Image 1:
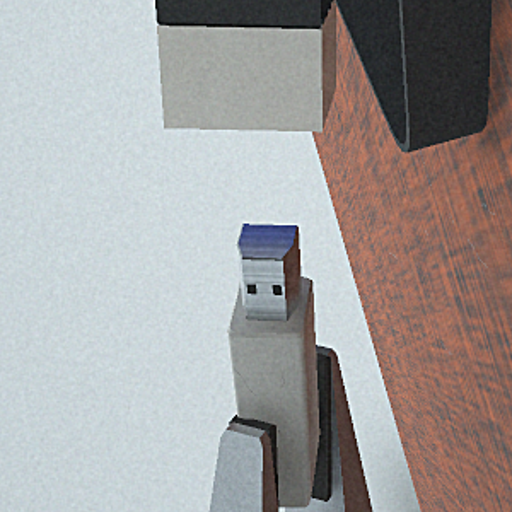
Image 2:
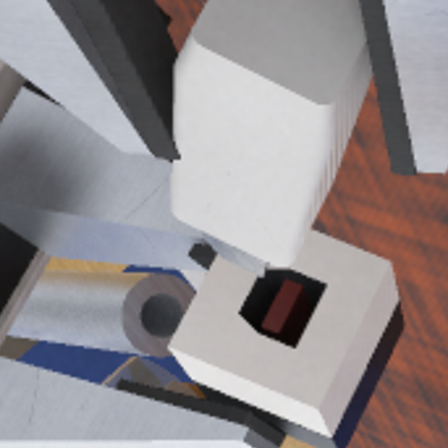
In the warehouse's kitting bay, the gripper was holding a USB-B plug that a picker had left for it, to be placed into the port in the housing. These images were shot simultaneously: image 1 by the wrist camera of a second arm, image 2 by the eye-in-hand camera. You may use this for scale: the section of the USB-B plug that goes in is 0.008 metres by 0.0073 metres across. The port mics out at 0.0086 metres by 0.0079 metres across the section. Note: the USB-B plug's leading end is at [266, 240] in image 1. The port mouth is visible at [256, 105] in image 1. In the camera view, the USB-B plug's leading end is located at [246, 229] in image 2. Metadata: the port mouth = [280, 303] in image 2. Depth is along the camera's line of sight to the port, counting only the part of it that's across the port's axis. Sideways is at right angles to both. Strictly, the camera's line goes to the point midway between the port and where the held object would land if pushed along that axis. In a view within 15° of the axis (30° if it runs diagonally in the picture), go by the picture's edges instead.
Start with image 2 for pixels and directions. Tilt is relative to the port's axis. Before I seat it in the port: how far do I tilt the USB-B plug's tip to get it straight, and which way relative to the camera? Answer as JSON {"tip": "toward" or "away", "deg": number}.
{"tip": "toward", "deg": 11}

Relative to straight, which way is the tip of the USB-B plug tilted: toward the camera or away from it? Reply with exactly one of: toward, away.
away

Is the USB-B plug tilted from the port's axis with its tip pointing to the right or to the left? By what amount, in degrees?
9° left

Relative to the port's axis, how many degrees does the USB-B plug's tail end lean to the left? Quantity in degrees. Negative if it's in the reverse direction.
-9

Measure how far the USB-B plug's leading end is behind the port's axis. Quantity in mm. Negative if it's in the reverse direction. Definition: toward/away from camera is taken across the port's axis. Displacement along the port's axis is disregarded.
1.4

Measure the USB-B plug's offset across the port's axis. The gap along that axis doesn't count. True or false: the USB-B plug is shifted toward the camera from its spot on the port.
False
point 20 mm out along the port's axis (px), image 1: [261, 241]
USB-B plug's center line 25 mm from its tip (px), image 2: [262, 151]
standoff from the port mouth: 19.3 mm
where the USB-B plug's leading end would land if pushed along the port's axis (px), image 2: [275, 293]
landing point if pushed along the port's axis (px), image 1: [261, 108]

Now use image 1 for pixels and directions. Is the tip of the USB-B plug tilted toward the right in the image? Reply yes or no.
no
